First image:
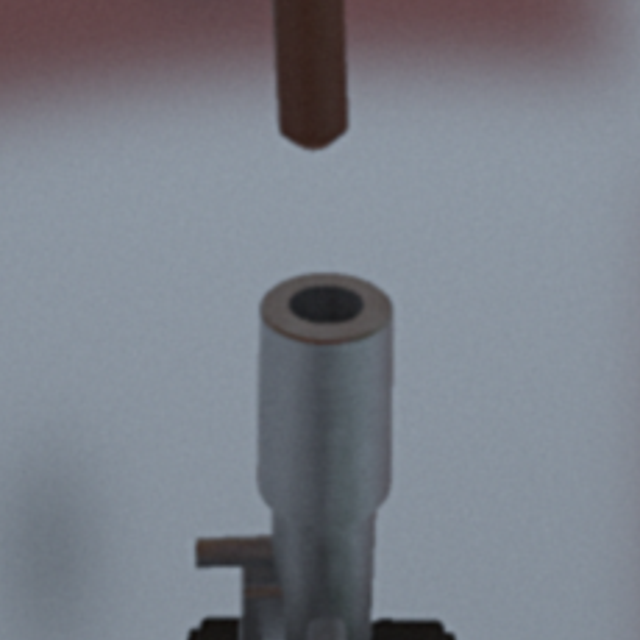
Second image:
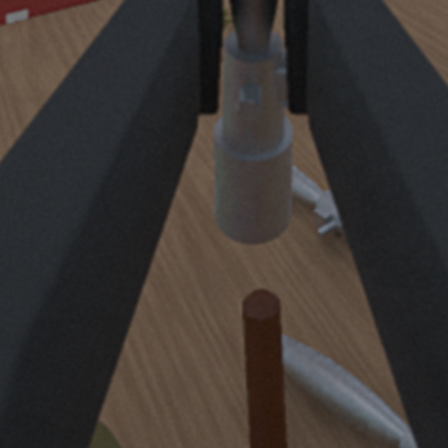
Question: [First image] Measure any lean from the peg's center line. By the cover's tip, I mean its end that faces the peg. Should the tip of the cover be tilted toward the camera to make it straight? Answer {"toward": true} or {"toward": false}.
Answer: {"toward": true}
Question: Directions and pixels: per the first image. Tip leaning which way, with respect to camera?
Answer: Away from the camera.
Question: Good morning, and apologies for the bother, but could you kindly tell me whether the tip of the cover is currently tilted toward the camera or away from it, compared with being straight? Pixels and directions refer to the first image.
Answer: Away
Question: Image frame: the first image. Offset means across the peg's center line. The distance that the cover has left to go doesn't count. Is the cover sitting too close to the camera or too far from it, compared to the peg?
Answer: Too close
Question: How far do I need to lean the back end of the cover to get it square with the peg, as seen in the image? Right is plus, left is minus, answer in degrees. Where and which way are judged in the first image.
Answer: 3°
